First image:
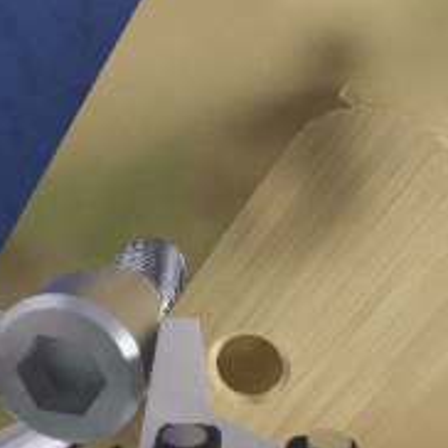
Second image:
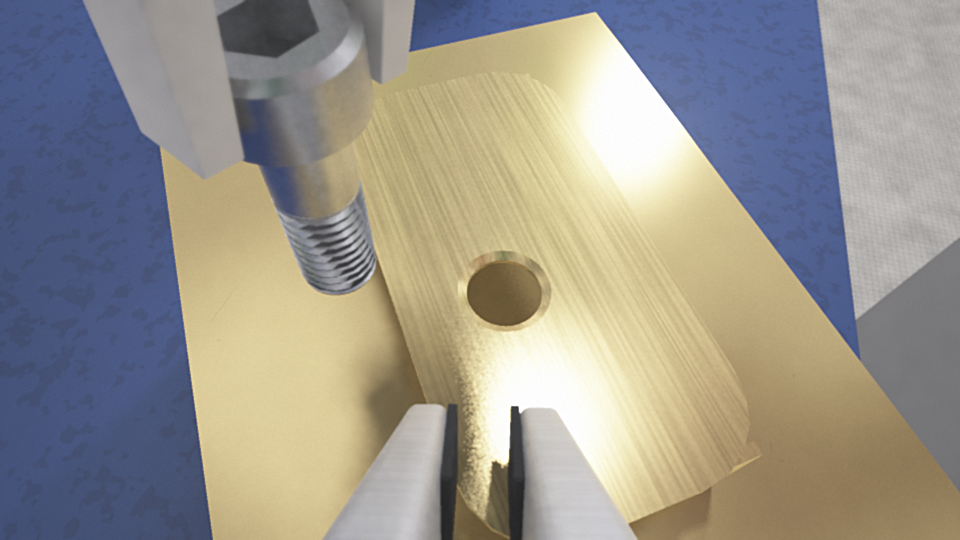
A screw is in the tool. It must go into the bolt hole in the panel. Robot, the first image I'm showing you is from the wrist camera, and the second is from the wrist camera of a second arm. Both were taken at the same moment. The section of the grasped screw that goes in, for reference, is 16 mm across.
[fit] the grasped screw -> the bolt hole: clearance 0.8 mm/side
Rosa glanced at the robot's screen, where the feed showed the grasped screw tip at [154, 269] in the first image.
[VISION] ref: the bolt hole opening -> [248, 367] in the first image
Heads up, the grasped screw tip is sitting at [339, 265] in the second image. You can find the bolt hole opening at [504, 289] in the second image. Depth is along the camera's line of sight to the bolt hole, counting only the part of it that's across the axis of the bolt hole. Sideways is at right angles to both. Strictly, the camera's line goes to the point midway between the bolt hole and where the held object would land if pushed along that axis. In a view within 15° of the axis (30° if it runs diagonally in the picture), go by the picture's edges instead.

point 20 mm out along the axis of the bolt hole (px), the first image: [238, 405]
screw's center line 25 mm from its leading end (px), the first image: [123, 304]
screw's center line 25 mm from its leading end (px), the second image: [316, 187]
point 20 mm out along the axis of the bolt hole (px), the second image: [511, 240]
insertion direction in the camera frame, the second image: [-0.03, 0.53, 0.85]
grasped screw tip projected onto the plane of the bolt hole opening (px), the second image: [347, 290]
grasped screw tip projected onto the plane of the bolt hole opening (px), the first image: [165, 256]
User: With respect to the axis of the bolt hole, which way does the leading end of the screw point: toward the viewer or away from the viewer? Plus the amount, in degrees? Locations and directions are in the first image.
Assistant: 1° away
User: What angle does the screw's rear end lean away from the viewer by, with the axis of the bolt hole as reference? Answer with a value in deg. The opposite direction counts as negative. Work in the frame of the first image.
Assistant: -1
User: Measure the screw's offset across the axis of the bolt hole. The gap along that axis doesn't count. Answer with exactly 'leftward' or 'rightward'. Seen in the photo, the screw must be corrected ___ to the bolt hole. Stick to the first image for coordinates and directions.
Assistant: rightward
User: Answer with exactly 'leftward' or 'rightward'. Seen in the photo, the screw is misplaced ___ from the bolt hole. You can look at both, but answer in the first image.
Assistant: leftward
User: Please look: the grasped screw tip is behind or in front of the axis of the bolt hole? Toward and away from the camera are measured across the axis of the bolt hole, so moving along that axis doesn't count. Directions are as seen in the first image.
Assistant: in front
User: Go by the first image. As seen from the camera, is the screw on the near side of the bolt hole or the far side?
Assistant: near
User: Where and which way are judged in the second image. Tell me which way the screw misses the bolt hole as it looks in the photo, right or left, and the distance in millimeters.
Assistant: Left, 36 millimeters
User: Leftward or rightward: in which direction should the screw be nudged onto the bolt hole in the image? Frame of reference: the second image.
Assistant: Rightward
